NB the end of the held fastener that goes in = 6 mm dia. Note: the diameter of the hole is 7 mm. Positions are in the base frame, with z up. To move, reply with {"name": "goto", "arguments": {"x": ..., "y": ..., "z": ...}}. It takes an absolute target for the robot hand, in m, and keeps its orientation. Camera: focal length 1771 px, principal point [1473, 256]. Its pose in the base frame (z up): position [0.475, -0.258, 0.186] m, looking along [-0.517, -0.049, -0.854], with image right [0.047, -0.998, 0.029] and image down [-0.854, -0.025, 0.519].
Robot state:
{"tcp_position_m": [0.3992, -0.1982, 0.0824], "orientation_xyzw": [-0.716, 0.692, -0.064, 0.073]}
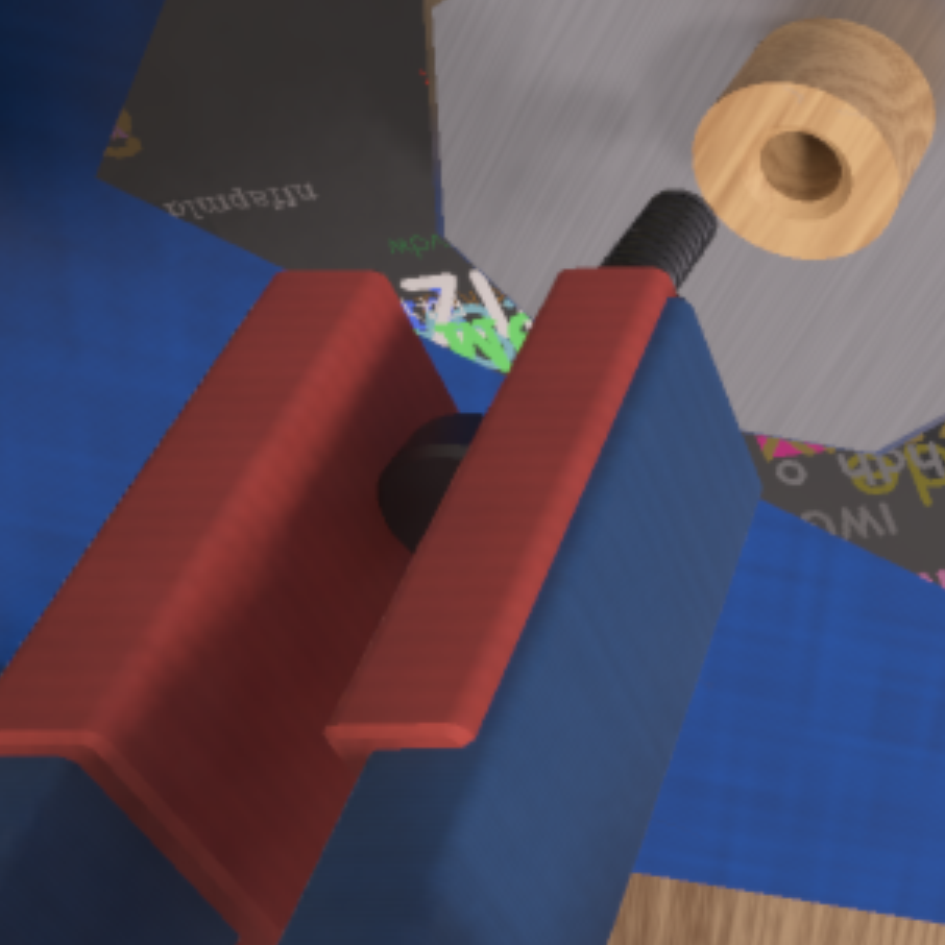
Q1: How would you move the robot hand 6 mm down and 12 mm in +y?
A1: {"name": "goto", "arguments": {"x": 0.3992, "y": -0.1862, "z": 0.0764}}
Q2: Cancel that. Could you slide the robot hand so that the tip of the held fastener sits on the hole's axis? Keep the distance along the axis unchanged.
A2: {"name": "goto", "arguments": {"x": 0.4002, "y": -0.2059, "z": 0.0824}}
